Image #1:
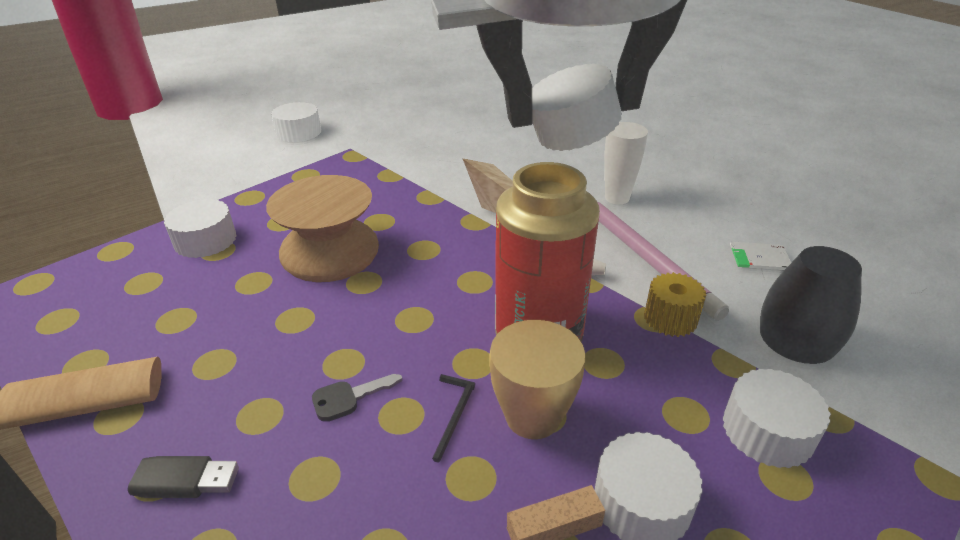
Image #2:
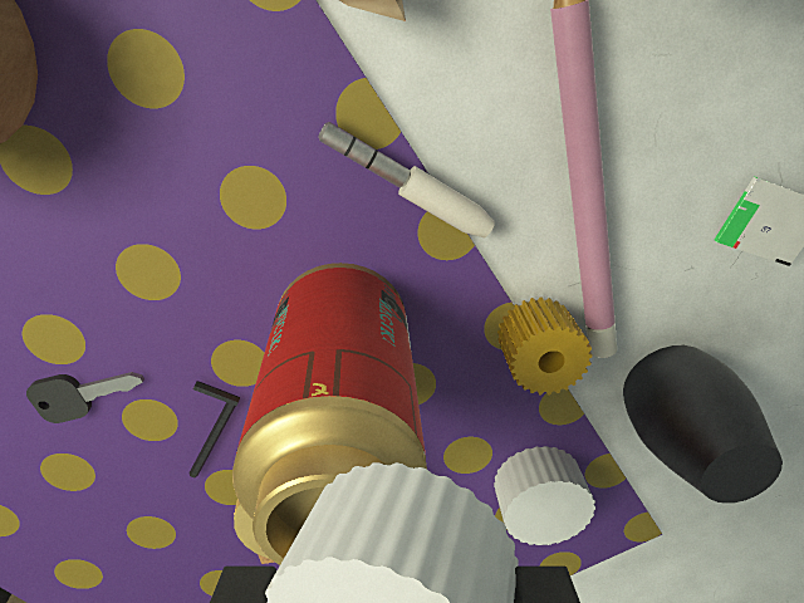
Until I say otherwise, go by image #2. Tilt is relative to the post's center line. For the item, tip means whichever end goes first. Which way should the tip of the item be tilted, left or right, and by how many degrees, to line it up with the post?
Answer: Left, 20 degrees
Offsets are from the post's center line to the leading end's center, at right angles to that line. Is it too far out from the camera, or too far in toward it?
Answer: Too far in toward the camera, 16 mm.
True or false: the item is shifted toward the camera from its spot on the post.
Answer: True
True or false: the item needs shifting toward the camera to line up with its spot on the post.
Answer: False
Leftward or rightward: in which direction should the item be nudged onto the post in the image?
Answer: Leftward
